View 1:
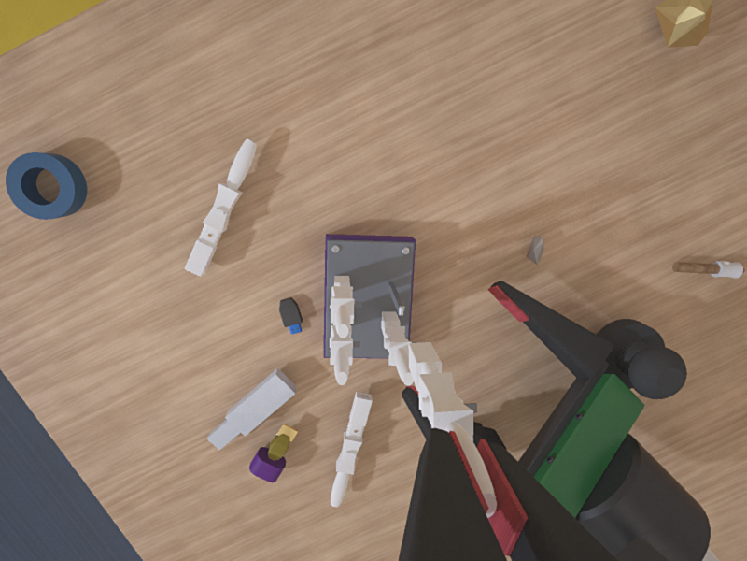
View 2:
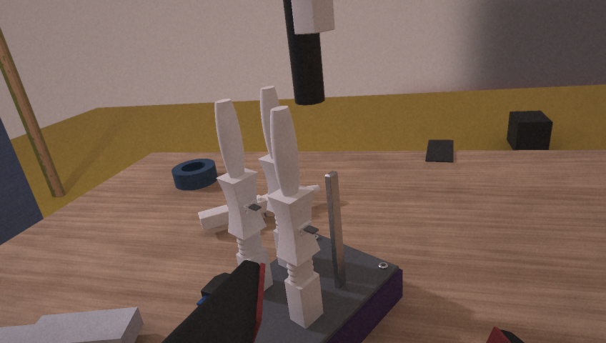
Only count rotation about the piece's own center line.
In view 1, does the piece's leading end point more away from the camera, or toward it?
away
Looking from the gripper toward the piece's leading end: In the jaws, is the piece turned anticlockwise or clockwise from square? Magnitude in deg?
anticlockwise, 21°
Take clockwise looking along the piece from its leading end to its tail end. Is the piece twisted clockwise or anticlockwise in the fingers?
clockwise
